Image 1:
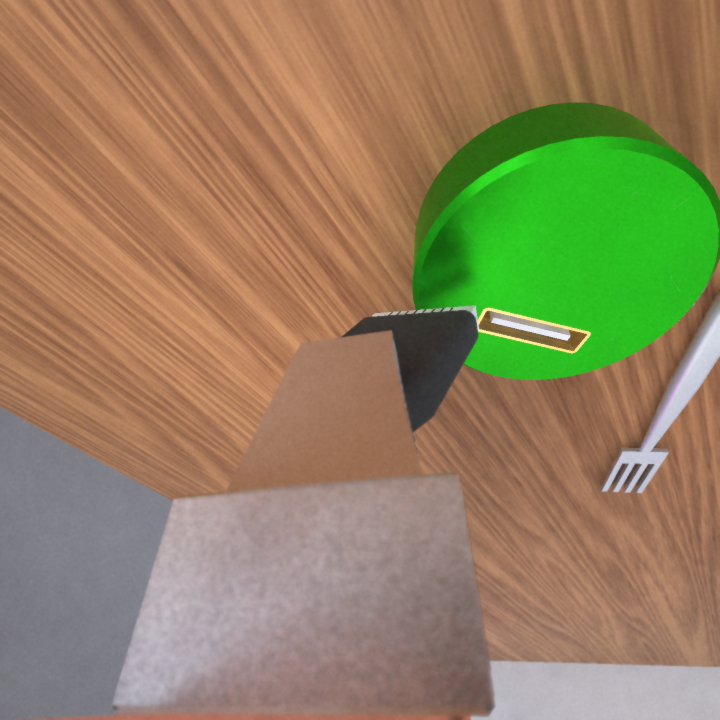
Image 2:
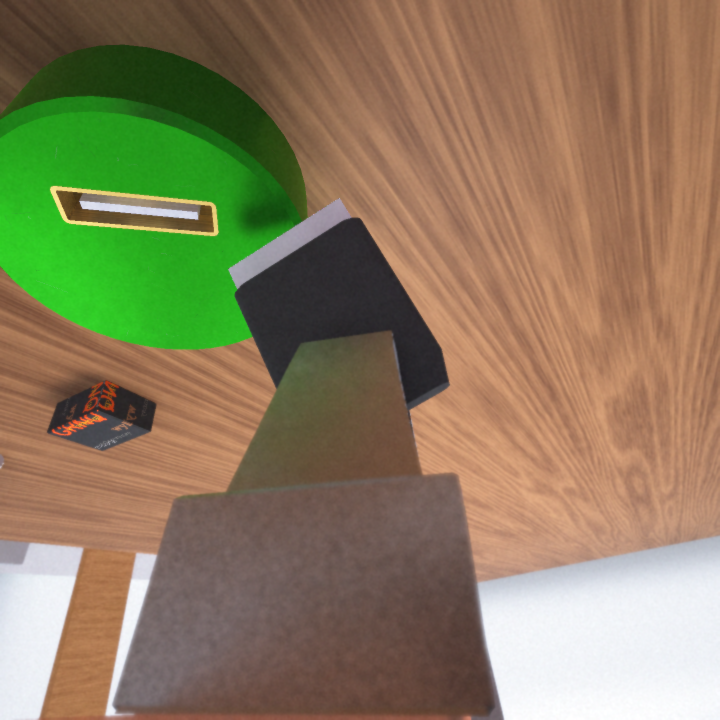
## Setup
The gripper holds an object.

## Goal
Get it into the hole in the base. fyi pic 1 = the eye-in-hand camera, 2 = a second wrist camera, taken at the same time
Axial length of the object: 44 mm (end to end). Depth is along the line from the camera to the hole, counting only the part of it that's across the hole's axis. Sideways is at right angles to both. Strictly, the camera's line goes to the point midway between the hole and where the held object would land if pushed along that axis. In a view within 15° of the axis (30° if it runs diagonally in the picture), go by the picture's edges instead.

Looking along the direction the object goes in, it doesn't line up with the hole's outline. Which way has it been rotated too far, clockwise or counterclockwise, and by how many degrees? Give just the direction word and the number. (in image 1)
counterclockwise 32
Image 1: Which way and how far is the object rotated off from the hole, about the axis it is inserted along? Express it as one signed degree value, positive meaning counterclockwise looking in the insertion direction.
+32°
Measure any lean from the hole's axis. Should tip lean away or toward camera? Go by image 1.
toward
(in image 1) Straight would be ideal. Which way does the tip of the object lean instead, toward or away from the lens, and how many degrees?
Away from the lens, 20°
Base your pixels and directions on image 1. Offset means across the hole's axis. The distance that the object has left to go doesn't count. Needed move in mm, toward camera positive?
-13.8 mm
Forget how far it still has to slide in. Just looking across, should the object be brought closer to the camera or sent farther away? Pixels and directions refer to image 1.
farther away
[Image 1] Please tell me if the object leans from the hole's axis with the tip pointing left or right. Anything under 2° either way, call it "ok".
right
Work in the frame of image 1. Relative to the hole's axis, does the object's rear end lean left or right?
left
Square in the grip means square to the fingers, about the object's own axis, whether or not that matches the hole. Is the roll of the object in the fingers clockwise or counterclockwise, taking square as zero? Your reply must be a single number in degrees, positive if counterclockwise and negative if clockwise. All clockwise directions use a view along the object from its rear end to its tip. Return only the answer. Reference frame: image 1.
14
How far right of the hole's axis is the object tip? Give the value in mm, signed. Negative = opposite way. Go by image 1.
-27.2
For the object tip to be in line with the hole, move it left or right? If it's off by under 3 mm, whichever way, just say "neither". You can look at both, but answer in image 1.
right
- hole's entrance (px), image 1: (531,331)
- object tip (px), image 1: (424,320)
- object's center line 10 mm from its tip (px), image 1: (410,335)
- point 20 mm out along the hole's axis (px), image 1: (545,386)
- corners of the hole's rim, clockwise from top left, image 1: (486,309), (587,334), (573,351), (476,328)
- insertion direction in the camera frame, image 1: [0.12, -0.70, 0.70]
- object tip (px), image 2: (288,240)
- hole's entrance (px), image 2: (140,212)
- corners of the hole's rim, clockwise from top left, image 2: (55,189), (211,205), (214,232), (68,219)
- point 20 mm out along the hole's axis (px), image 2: (117,279)
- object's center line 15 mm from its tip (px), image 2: (317,294)
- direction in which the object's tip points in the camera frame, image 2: [-0.46, -0.83, 0.31]
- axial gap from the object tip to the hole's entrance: 5.4 mm
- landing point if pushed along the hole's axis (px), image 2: (288,224)
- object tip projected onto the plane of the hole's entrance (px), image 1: (424,307)
